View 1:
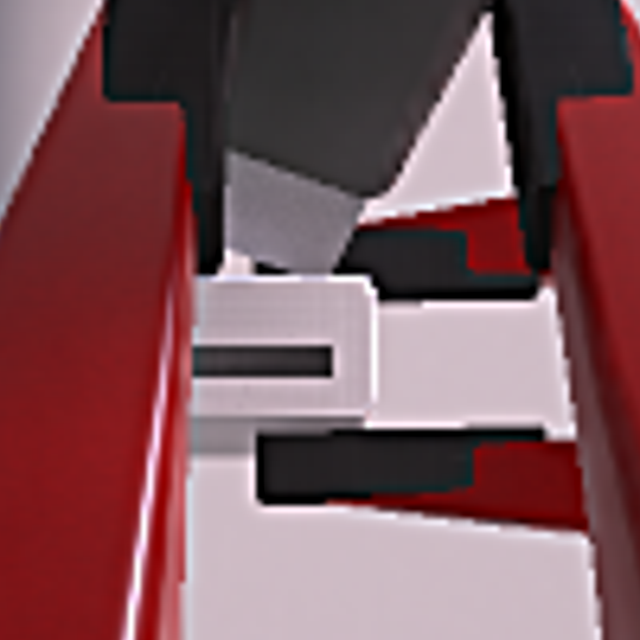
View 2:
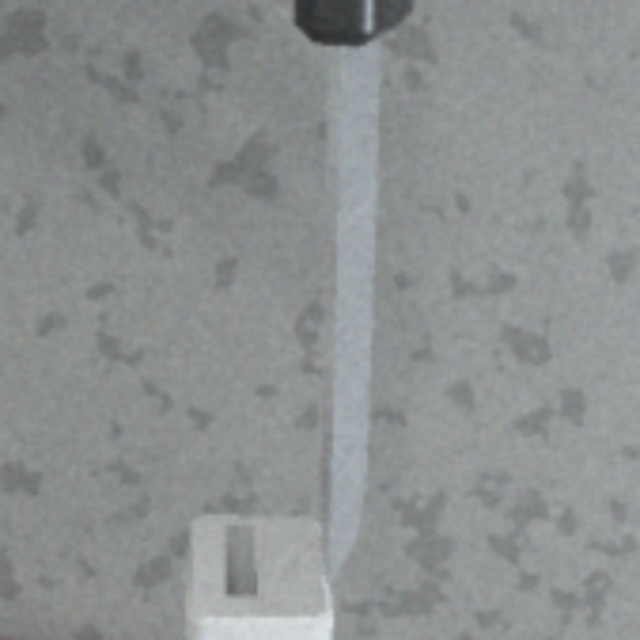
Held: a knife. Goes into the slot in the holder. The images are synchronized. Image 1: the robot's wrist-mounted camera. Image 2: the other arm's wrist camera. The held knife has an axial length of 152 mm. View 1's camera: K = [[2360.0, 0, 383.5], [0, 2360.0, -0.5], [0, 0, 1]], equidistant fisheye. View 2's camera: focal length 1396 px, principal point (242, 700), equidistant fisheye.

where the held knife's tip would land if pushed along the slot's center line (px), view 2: (341, 564)
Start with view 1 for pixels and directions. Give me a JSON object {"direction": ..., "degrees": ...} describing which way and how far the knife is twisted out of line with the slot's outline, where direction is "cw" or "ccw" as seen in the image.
{"direction": "cw", "degrees": 20}
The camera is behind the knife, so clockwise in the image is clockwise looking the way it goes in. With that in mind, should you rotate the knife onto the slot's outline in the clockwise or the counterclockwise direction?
Rotate it in the counterclockwise direction.
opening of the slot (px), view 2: (240, 558)
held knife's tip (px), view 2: (341, 561)
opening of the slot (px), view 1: (254, 361)
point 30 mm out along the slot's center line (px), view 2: (244, 349)
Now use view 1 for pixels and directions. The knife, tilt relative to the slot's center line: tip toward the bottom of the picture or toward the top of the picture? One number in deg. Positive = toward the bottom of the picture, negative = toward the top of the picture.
-1
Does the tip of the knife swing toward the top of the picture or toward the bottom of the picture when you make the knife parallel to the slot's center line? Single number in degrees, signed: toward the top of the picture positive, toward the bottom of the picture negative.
-1
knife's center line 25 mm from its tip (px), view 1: (276, 222)
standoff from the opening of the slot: 1 mm
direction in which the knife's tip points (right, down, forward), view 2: [0.01, 0.80, 0.60]
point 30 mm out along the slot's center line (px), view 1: (256, 320)
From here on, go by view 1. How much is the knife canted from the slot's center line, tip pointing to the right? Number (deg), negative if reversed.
-3
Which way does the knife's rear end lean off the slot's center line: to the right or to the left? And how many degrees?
3° right
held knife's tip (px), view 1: (264, 260)
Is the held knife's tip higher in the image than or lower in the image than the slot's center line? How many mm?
14 mm higher
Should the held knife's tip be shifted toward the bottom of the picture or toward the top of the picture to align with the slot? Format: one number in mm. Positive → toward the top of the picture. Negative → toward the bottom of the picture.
-14
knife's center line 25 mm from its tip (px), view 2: (347, 392)
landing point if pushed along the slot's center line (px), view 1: (264, 261)
